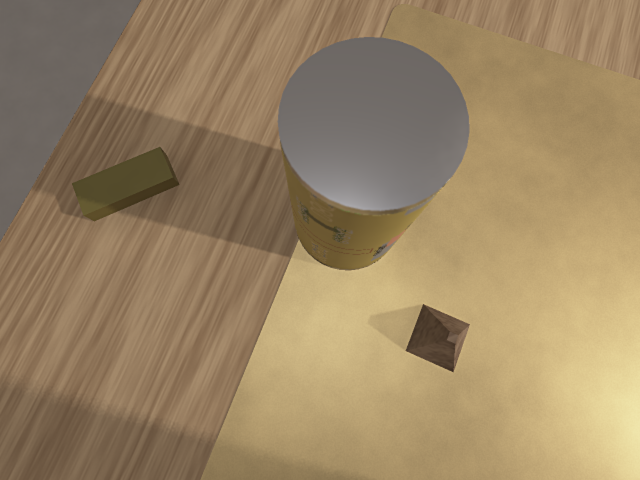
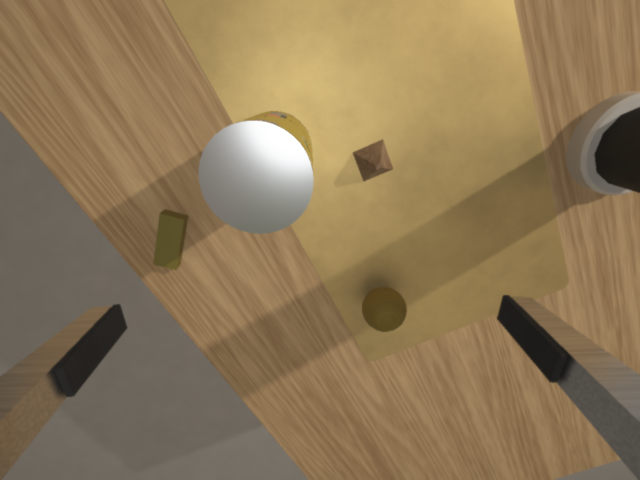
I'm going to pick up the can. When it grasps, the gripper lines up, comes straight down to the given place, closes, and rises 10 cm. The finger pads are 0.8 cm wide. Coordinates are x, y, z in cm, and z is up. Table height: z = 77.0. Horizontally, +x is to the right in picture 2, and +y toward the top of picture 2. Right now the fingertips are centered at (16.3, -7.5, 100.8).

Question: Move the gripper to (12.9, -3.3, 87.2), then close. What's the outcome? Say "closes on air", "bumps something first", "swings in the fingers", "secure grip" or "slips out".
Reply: slips out
